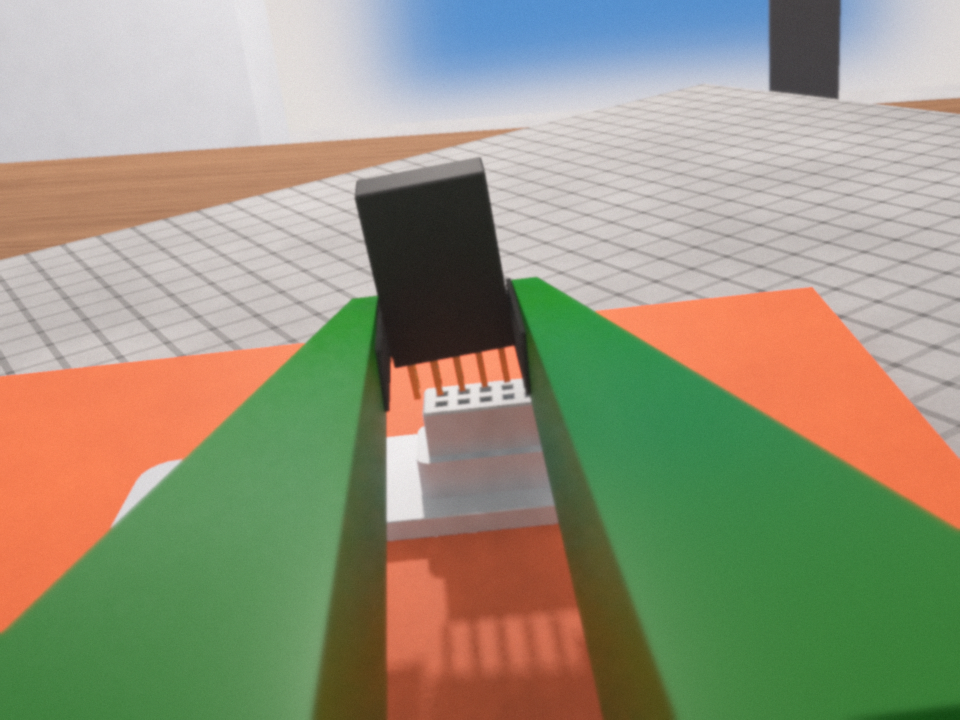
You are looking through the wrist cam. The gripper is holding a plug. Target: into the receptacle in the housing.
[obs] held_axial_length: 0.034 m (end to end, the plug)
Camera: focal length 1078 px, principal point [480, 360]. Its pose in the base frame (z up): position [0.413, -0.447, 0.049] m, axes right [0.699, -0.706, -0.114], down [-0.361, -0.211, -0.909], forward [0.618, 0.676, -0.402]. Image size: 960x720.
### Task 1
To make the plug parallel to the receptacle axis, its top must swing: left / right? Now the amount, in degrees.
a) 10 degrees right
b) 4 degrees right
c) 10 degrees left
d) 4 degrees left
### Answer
b

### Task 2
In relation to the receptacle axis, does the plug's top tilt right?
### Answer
No

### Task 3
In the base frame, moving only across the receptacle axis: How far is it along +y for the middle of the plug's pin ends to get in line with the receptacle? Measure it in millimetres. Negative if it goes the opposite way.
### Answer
-1.2

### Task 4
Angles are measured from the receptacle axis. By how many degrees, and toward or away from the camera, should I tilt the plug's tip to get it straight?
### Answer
2 degrees, toward the camera.

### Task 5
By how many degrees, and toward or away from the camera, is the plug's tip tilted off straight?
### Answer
2 degrees, away from the camera.

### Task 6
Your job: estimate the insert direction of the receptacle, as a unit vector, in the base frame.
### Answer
[0.00, 0.00, -1.00]

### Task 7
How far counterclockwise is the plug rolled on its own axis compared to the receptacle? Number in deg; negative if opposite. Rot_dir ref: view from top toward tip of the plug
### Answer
3

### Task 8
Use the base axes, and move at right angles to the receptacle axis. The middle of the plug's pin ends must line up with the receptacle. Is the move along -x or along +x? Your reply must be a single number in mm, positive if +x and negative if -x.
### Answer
3.6

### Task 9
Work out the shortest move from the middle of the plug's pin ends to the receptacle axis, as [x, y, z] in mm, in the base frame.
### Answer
[3.6, -1.2, 0.0]

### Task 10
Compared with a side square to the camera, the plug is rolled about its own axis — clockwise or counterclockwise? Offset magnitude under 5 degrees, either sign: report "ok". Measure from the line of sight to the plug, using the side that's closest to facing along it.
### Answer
ok

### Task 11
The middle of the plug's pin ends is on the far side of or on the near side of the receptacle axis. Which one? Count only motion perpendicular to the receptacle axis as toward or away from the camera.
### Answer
Near side

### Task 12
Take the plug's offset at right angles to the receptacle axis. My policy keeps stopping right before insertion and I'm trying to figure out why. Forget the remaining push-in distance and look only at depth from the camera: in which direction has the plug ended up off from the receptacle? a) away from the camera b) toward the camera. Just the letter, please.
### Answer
b

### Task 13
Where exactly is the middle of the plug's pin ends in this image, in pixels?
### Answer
[461, 384]

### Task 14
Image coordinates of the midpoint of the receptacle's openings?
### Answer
[485, 394]

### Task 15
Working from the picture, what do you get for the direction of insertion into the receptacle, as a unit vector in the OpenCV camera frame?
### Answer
[0.11, 0.91, 0.40]

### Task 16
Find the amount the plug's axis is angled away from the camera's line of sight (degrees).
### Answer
63

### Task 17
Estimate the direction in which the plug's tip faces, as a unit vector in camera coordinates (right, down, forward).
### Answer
[0.17, 0.88, 0.44]

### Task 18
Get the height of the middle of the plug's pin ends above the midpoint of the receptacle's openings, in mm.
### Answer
2.9

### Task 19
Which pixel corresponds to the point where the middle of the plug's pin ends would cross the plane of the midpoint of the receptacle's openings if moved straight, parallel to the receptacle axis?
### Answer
[464, 401]

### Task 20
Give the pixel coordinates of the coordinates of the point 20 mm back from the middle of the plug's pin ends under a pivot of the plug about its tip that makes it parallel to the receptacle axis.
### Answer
[445, 262]

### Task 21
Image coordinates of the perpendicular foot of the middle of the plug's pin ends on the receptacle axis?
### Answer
[483, 377]

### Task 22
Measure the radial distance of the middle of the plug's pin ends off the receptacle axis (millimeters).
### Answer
3.8
